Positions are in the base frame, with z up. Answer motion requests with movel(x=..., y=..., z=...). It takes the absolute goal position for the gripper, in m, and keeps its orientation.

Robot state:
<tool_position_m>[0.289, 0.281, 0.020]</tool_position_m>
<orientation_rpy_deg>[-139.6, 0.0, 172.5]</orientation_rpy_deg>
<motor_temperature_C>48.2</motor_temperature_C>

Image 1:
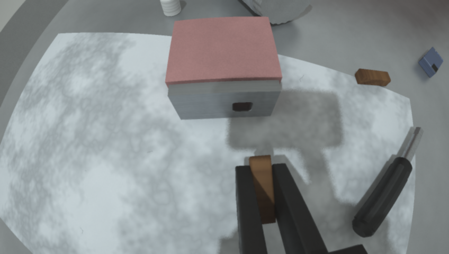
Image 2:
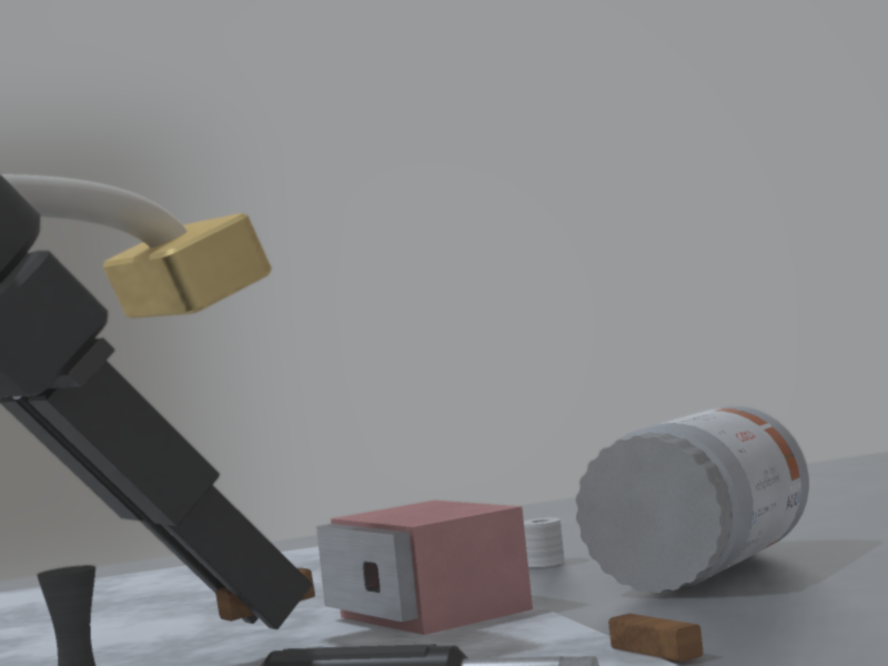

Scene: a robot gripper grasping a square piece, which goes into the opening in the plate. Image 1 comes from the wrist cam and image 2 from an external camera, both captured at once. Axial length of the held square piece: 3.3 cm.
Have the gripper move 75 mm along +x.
movel(x=0.364, y=0.281, z=0.020)
